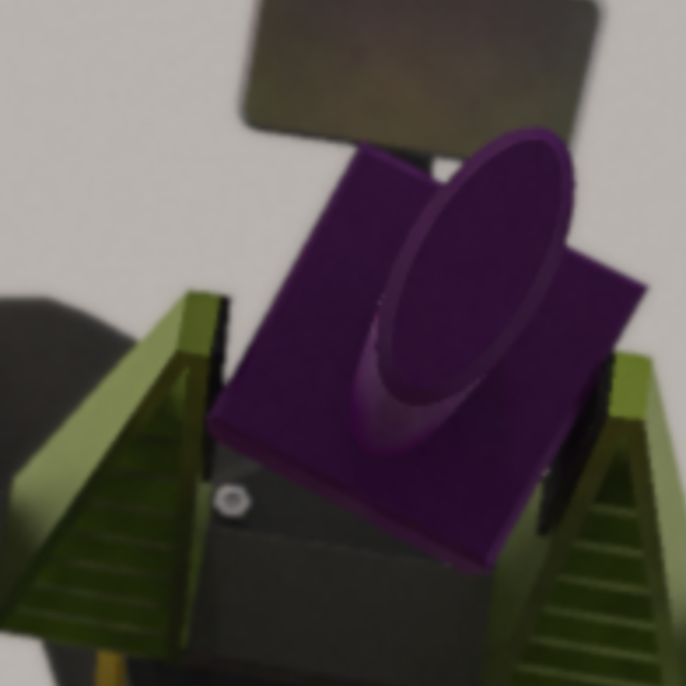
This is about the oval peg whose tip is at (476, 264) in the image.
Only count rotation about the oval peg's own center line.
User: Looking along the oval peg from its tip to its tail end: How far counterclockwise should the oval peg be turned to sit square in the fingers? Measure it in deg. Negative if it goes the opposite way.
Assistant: 19
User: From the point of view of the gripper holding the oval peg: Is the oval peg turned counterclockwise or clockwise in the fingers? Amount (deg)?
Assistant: 19 deg counterclockwise
